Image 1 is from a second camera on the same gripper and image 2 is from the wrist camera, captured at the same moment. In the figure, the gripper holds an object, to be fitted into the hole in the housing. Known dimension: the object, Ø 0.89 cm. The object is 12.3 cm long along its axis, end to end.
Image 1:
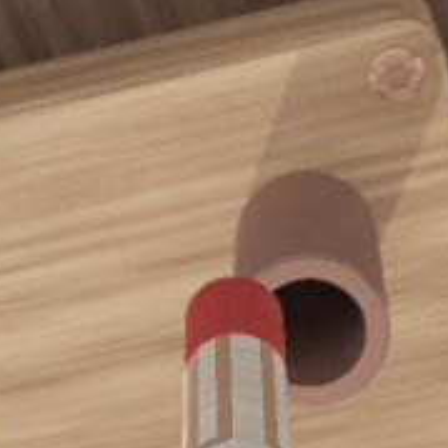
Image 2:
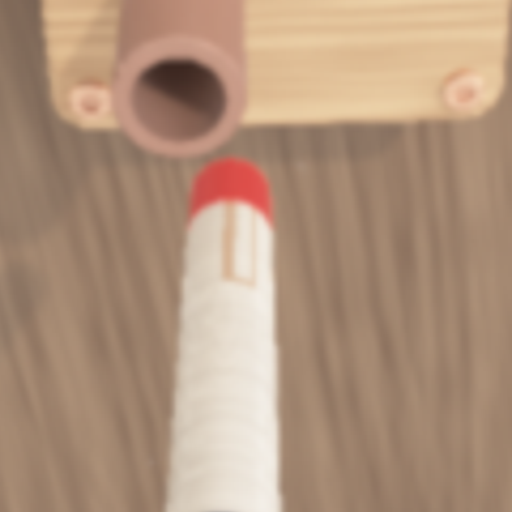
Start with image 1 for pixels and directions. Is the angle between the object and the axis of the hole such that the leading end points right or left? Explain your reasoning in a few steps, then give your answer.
Leading end at (233, 315)
20 mm back along its center line: (236, 424)
If it were straight, that would be at (227, 396)
The difference has a component of 9.9 px right
At about 12.11 px/mm, that's 9.9 / 12.11 = 0.8 mm
Its tail end leans asin(0.8 / 20) = 2° that way, so its leading end points left
=> Left

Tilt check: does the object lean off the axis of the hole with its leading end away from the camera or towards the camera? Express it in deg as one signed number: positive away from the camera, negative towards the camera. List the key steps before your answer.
If it were straight, the object would be seen about 19° from end-on
It's seen about 27° from end-on
Its tail end leans 27 - 19 = 8° away from the camera, so its leading end points towards the camera
=> -8

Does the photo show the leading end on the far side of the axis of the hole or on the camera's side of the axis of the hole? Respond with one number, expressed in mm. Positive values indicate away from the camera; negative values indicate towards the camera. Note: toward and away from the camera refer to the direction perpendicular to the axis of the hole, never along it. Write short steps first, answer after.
Image 1: leading end at (233, 315), hole at (309, 333)
Image 2: leading end at (230, 191), hole at (178, 100)
Let g be the gap along the axis, d the offset away from image 1's camera, and s the offset to the right in image 1
s ≈ -7.2 mm
In image 1 it looks -1.9 mm out along the axis: 0.34 g + 0.94 d + 0.05 s = -1.9
In image 2 it looks 9.9 mm out along the axis: 0.49 g - 0.86 d - 0.14 s = 9.9
Solving: g = 9.3 mm, d = -5.0 mm
=> -5.0
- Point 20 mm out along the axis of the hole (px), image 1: (311, 411)
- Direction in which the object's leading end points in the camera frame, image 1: [-0.03, -0.53, 0.85]
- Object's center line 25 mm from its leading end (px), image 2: (227, 296)
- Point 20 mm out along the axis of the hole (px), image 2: (174, 193)
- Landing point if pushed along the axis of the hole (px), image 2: (230, 148)
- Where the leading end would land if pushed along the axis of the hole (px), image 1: (236, 282)

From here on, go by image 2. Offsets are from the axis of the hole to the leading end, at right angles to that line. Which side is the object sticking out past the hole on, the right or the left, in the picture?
right

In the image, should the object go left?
Yes
